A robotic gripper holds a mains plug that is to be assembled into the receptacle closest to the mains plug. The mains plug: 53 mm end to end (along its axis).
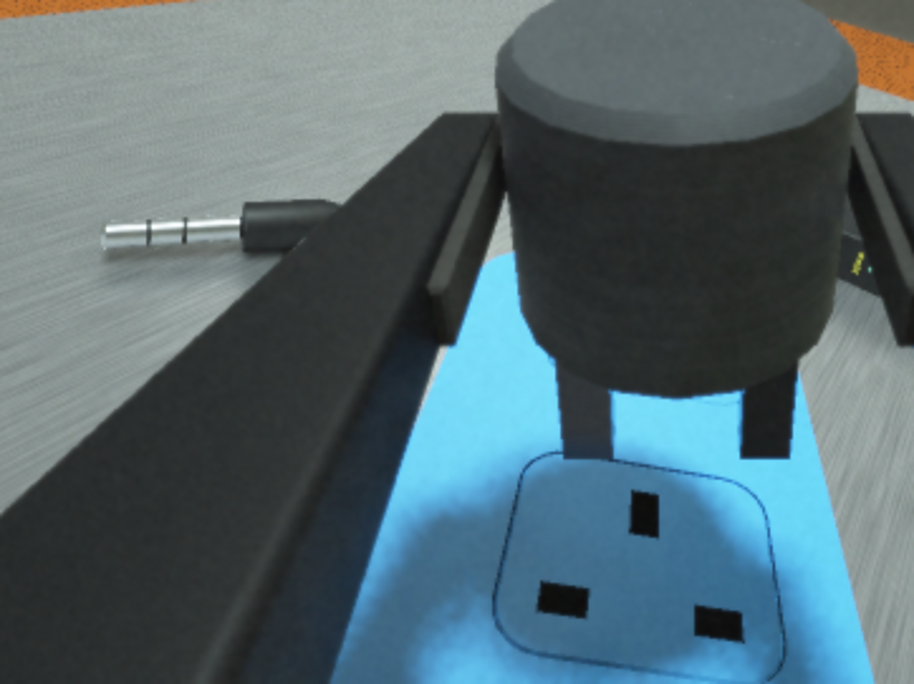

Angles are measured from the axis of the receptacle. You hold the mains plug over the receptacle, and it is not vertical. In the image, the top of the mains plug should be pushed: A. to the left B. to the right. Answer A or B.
B
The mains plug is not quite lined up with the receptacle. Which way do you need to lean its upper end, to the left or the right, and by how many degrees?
To the right, 10.2°
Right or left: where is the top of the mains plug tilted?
left
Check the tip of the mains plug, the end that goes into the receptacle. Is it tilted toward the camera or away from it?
Away from it
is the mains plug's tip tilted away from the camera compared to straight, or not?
yes
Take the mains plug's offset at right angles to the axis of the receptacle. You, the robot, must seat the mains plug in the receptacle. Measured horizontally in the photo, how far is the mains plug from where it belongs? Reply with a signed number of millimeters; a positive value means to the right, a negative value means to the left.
-1.2 mm
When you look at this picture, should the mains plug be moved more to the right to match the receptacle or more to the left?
right
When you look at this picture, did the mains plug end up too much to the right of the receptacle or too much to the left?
left
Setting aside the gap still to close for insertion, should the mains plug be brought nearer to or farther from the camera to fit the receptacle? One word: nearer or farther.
farther
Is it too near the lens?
Yes
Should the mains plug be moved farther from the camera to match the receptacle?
Yes
